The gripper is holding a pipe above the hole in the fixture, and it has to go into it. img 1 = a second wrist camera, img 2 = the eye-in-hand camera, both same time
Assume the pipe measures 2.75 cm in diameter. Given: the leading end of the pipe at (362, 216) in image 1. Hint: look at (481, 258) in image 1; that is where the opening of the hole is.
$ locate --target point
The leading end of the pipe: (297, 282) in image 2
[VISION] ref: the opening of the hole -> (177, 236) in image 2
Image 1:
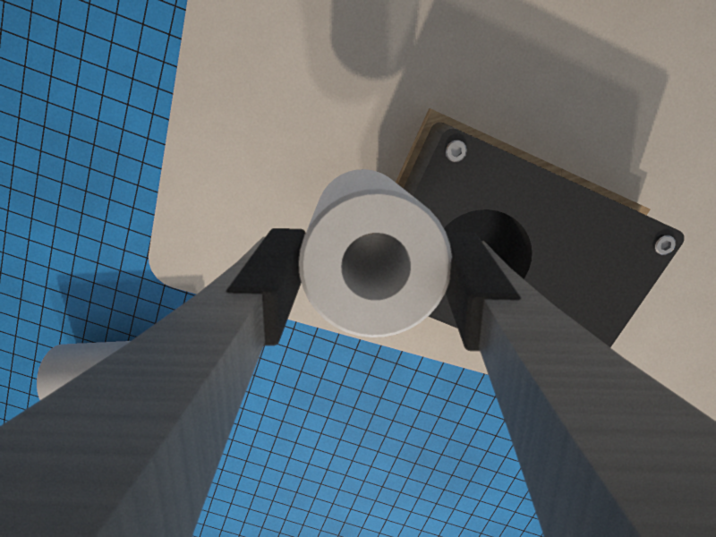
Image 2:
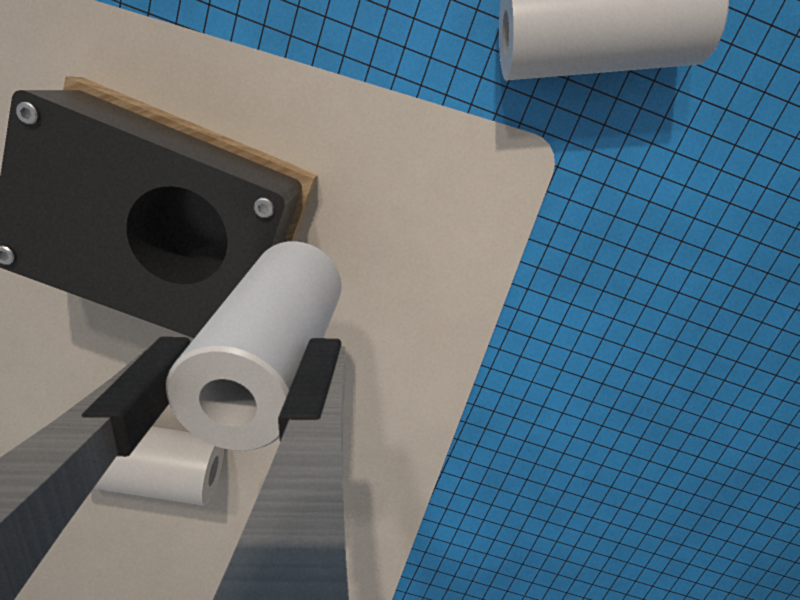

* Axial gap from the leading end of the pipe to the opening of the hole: 0.34 cm

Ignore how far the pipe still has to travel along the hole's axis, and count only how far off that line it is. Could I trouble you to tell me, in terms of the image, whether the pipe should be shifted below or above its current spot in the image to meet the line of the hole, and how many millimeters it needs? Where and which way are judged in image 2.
Above, 13.7 mm

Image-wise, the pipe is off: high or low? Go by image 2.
Low

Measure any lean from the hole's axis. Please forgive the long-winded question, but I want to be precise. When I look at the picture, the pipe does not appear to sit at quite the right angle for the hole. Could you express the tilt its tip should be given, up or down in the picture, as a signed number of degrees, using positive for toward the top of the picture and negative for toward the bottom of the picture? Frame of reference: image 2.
-6°
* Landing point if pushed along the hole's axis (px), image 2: (299, 279)

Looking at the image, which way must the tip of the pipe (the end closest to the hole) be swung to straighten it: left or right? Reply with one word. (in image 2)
left

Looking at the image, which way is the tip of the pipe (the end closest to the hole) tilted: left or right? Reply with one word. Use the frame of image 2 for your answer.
right
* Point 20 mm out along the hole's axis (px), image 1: (496, 282)
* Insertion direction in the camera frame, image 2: [0.02, -0.35, 0.93]
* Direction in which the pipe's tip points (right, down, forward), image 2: [0.08, -0.44, 0.89]
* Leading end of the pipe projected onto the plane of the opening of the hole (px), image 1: (362, 213)
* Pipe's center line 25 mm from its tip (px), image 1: (366, 231)

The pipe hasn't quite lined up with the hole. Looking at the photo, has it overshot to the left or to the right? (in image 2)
It has overshot to the right.

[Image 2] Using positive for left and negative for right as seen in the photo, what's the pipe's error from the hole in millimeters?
-37.2 mm
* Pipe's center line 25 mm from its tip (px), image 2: (275, 322)

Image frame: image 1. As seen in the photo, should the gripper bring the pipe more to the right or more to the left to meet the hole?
It should bring it more to the right.

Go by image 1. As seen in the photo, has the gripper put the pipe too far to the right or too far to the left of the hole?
It has put it too far to the left.
